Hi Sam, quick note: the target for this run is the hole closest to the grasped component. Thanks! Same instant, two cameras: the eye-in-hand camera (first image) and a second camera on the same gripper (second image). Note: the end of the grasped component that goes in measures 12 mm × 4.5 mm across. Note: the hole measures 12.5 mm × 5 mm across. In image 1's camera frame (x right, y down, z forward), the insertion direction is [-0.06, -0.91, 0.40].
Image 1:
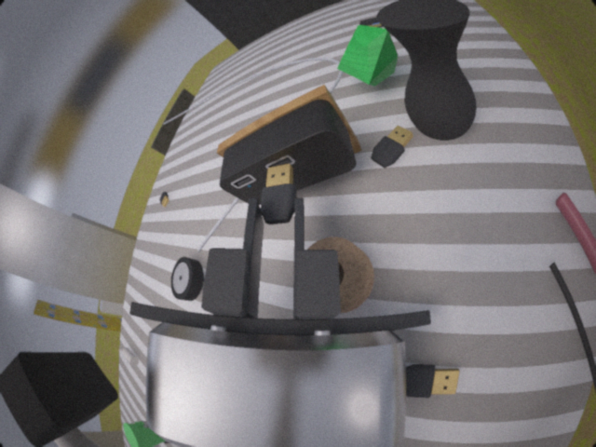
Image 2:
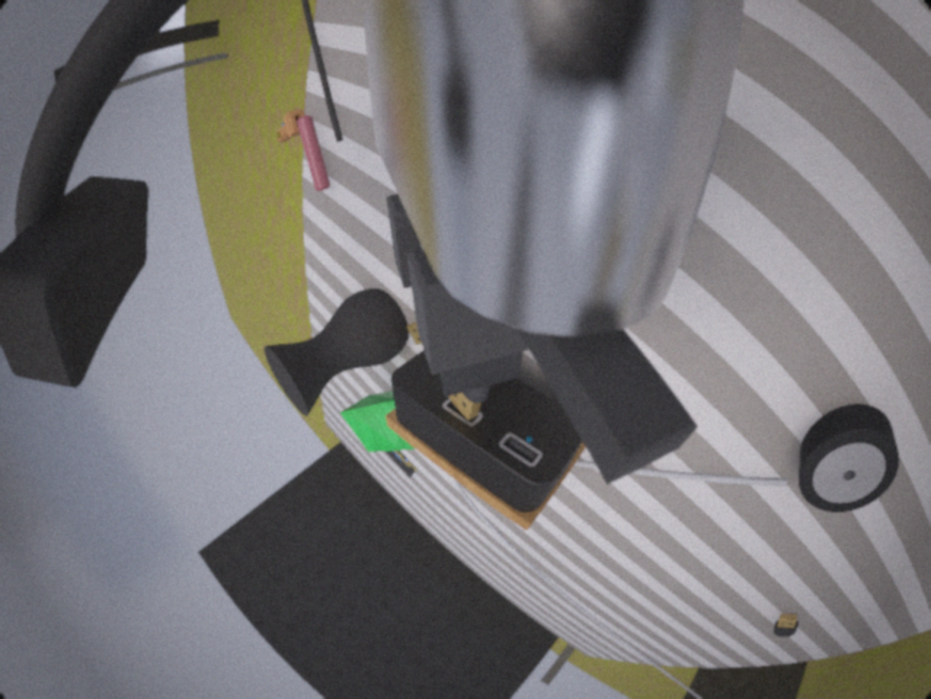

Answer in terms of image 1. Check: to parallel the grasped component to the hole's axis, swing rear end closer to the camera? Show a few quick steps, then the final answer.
Leading end at [280, 168]
20 mm back along its center line: [278, 203]
If it were straight, that would be at [281, 202]
The difference has a component of 0.9 px farther from the camera
At about 1.06 px/mm, that's 0.9 / 1.06 = 0.8 mm
Its rear end leans asin(0.8 / 20) = 2° that way, so its leading end points closer to the camera
Answer: yes

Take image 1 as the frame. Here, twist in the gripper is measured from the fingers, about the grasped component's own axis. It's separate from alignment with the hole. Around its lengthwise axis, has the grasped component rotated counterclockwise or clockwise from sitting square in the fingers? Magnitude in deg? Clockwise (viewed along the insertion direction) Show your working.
Across its leading end, its midline runs from [269, 170] to [291, 165]
Square in the fingers, that would run from [268, 168] to [292, 168]
So it's rolled about 19° counterclockwise
Answer: counterclockwise, 19°

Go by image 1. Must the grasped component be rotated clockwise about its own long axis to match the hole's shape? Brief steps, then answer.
Across its leading end, its midline runs from [269, 170] to [291, 165]
Matched to the hole, that would run from [271, 171] to [290, 164]
So it's rolled about 13° clockwise
Answer: no

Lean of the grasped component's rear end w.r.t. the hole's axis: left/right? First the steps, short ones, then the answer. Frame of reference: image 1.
Leading end at [280, 168]
20 mm back along its center line: [278, 203]
If it were straight, that would be at [281, 202]
The difference has a component of 3.1 px left
At about 2.18 px/mm, that's 3.1 / 2.18 = 1.4 mm
Its rear end leans asin(1.4 / 20) = 4° that way, so its leading end points right
Answer: left

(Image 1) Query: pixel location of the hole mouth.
[280, 164]

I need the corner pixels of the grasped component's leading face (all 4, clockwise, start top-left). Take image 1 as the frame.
[267, 167], [290, 163], [293, 168], [271, 172]

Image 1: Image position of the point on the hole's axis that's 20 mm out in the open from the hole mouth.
[280, 197]

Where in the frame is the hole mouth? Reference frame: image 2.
[462, 410]

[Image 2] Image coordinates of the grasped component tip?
[463, 406]

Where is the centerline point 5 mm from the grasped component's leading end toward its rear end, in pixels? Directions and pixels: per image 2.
[464, 397]

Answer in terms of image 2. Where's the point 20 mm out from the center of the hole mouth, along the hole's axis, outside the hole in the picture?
[465, 372]

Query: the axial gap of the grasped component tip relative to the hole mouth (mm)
2.5 mm

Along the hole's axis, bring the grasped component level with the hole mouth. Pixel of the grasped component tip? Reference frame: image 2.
[462, 410]

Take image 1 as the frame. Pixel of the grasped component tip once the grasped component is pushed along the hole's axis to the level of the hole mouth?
[280, 164]
